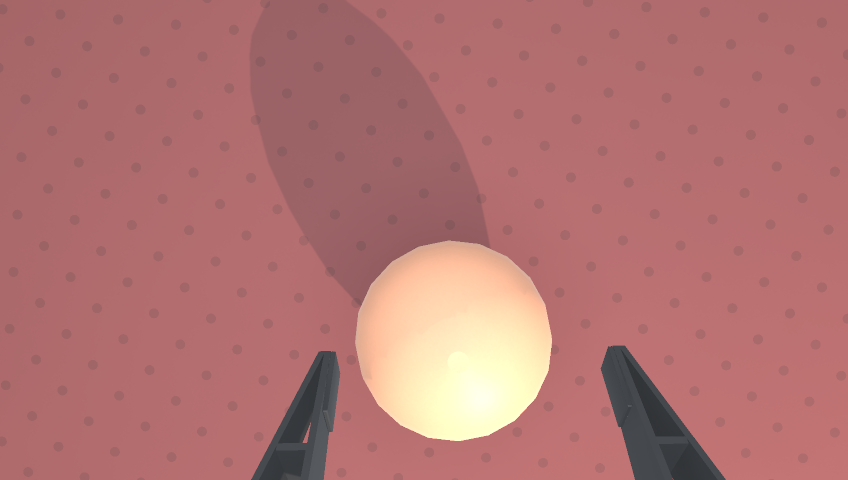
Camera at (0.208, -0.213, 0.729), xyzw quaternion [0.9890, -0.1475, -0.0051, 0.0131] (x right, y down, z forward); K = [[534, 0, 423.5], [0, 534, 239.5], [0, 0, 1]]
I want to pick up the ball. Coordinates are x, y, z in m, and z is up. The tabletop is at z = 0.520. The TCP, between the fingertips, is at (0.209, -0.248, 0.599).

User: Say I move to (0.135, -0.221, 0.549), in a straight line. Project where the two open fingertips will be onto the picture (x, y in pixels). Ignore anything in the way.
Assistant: (132, 312) and (323, 308)

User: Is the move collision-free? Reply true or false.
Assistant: false

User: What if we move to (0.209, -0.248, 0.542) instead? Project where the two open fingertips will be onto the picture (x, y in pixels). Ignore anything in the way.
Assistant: (365, 320) and (550, 317)

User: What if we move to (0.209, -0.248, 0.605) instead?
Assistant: (333, 368) and (612, 363)
